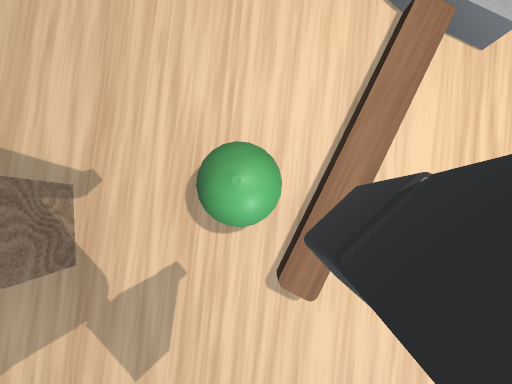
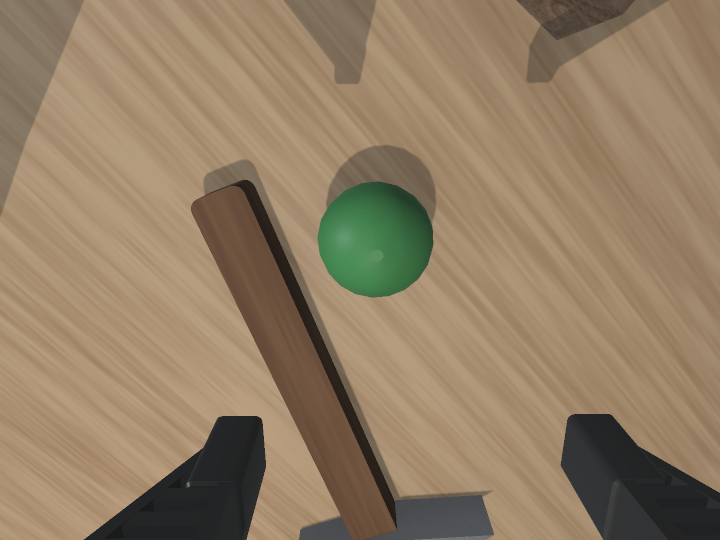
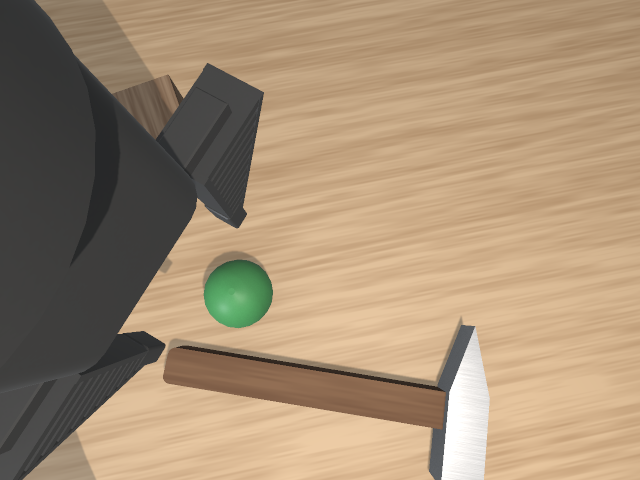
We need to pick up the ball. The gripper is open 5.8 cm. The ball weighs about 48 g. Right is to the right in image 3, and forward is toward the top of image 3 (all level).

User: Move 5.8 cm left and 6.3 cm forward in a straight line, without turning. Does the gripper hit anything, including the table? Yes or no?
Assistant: No
